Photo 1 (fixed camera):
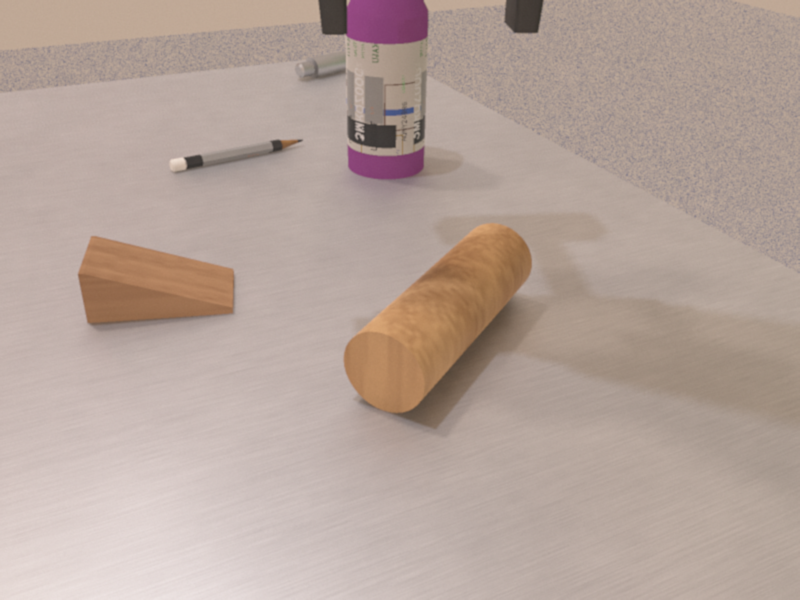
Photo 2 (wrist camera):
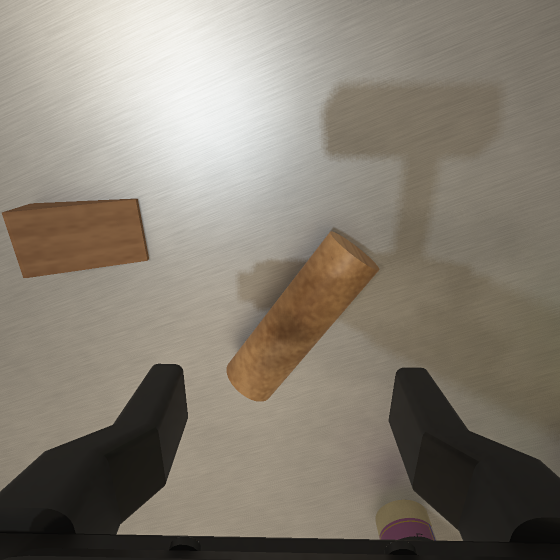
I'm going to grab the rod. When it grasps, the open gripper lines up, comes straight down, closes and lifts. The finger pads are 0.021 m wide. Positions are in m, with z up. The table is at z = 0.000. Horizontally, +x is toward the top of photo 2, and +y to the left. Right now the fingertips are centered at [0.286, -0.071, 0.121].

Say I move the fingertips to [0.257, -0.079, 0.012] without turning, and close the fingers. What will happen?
It's held firmly, and lifts cleanly.

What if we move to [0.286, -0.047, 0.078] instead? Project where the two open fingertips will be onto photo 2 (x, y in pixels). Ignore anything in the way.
[152, 323] and [304, 325]

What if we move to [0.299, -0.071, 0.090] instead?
[203, 307] and [373, 310]

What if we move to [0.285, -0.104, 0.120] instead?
[296, 398] and [501, 402]

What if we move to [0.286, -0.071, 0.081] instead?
[210, 327] and [365, 329]

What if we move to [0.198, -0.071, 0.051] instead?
[231, 439] and [341, 441]

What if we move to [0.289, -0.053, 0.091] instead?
[155, 333] and [322, 335]

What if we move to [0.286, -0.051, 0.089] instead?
[153, 337] and [315, 339]

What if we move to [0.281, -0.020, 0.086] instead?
[77, 344] and [234, 346]
